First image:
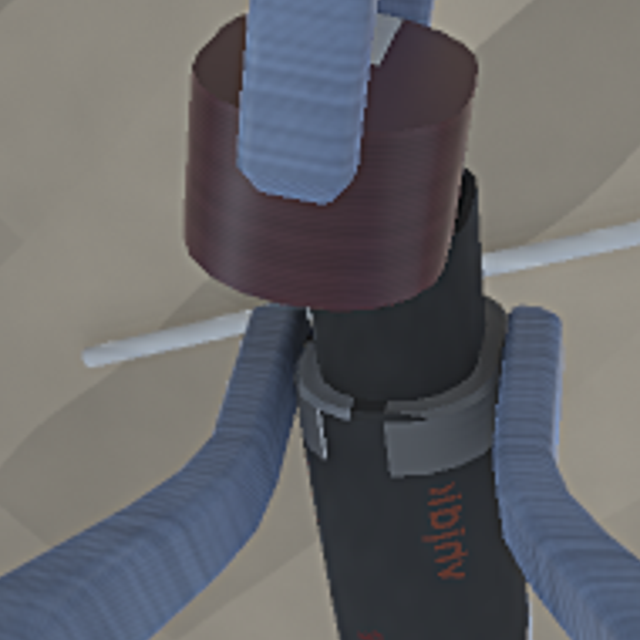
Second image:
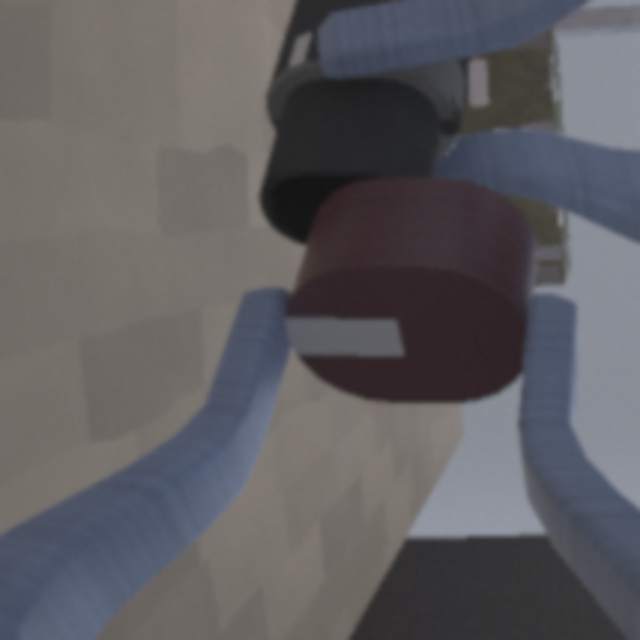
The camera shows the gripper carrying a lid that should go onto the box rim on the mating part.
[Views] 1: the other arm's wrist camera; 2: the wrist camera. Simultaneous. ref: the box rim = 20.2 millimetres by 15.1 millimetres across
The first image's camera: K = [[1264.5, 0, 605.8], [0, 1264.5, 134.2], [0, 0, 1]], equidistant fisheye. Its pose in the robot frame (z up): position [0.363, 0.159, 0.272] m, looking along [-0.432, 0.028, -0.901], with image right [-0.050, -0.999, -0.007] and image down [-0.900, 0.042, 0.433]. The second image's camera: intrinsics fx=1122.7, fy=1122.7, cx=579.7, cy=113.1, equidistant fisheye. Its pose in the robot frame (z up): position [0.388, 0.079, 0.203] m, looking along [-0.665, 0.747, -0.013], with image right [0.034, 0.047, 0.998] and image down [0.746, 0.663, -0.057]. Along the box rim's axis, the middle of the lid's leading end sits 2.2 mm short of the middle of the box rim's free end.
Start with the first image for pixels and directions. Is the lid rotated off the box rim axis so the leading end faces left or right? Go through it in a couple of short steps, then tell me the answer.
Leading end at (322,227)
10 mm back along its center line: (334,117)
If it were straight, that would be at (310,115)
The difference has a component of 23.4 px right
At about 12.39 px/mm, that's 23.4 / 12.39 = 1.9 mm
Its tail end leans asin(1.9 / 10) = 11° that way, so its leading end points left
So: Left

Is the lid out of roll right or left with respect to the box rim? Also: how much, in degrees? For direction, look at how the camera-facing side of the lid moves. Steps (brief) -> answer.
Across its leading end, its midline runs from (200,204) to (449,249)
Matched to the box rim, that would run from (201,203) to (448,251)
So it's rolled about 2° right
So: Right, 2°

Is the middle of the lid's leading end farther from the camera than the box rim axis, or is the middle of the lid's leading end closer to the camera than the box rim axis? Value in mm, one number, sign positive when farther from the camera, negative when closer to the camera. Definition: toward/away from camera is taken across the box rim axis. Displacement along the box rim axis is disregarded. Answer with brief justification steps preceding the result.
The first image: leading end at (322,227), box rim at (390,202)
The second image: leading end at (424,248), box rim at (342,212)
Let g be the gap along the axis, d the offset away from the first image's camera, and s the offset to the right in the first image
s ≈ -6.1 mm
In the first image it looks -1.6 mm out along the axis: 0.91 g + 0.42 d + 0.01 s = -1.6
In the second image it looks 10.3 mm across the axis (right is positive): -0.84 d - 0.54 s = 10.3
Solving: g = 2.2 mm, d = -8.3 mm
So: -8.3

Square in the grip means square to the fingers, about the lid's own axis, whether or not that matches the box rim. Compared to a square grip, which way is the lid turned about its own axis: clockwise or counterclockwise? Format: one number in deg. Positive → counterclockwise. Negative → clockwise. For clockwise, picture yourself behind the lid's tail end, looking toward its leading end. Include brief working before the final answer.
Across its leading end, its midline runs from (200,204) to (449,249)
Square in the fingers, that would run from (201,203) to (448,251)
So it's rolled about 2° counterclockwise
So: 2

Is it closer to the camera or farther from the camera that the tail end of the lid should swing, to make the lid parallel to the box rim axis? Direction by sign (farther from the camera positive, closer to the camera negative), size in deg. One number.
3

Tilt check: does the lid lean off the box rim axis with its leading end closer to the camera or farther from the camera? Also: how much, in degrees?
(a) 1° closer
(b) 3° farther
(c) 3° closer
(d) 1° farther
b
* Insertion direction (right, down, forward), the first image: [0.01, 0.93, 0.38]
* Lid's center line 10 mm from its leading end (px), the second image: (412,308)
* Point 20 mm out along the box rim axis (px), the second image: (313,357)
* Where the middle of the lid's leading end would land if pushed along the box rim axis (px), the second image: (426,233)
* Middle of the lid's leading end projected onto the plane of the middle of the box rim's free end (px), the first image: (325,250)
